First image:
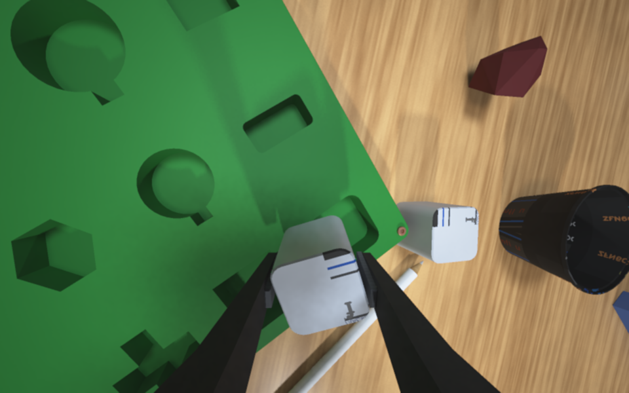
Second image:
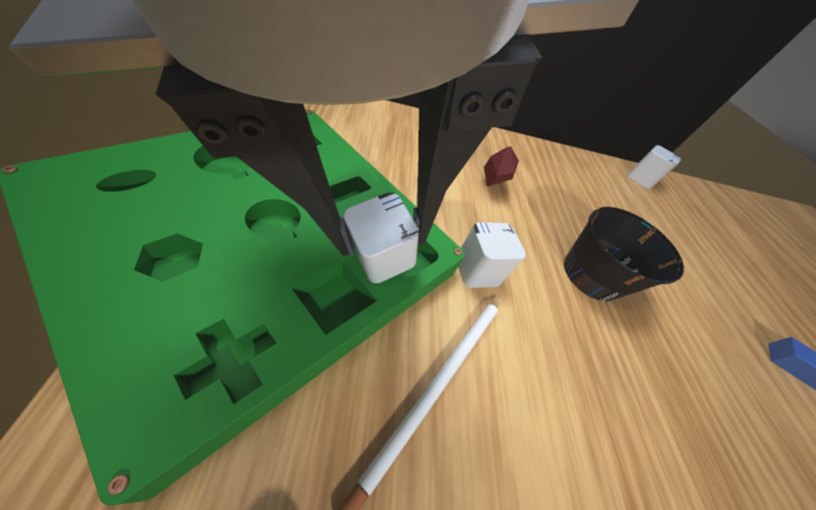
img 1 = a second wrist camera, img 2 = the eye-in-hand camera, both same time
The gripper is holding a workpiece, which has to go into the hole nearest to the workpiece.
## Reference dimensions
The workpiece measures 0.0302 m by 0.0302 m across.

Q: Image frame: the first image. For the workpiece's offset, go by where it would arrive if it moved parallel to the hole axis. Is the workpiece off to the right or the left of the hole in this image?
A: The left
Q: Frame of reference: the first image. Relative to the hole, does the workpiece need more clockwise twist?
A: No.
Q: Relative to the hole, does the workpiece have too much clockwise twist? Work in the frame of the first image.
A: Yes.
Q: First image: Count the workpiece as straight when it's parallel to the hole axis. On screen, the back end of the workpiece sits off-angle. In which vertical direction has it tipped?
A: Down
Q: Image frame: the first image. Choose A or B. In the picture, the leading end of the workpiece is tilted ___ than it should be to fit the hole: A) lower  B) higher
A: B
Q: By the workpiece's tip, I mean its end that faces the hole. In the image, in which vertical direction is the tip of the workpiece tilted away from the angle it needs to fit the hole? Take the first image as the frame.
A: Up
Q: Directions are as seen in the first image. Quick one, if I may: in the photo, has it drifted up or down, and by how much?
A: Down, 6.6 mm
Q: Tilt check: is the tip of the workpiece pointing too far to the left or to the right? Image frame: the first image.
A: right
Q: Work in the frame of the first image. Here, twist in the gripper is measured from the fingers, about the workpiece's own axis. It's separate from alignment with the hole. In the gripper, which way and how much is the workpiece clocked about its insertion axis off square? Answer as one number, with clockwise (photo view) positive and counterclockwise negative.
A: -17.4°
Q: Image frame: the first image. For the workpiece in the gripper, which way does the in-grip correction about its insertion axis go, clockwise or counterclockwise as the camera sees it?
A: clockwise
